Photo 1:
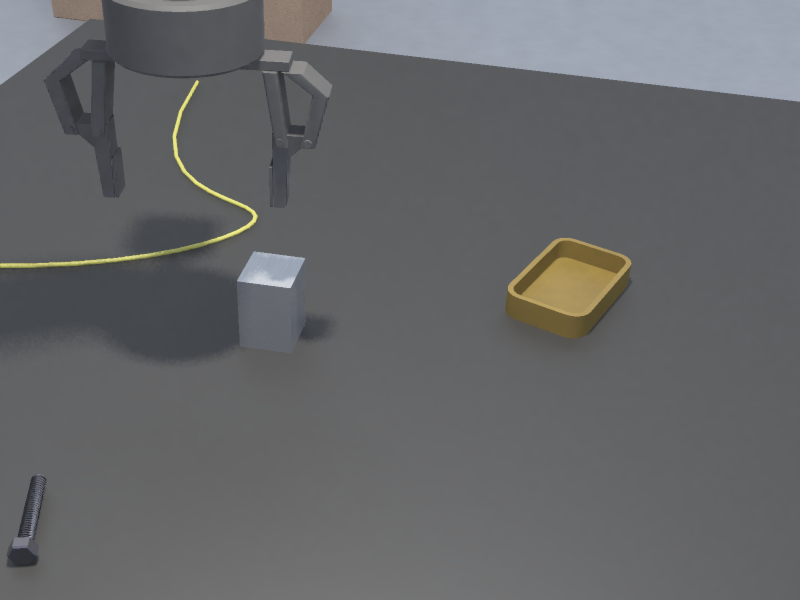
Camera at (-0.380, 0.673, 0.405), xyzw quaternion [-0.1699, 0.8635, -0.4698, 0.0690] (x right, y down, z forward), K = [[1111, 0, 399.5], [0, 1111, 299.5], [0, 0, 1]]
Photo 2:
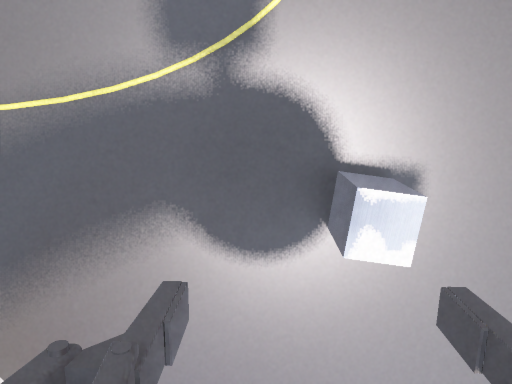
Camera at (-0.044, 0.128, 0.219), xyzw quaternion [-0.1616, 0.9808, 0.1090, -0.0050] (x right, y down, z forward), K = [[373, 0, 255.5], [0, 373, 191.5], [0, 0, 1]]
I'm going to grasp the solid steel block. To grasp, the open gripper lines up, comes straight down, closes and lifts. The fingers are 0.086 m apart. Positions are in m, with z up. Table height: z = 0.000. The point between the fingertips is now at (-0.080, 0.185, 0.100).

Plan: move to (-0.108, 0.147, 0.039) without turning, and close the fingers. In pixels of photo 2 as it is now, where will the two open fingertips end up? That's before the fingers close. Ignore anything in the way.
(289, 189) and (466, 191)

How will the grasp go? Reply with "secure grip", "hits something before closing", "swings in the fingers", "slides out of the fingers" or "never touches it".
secure grip
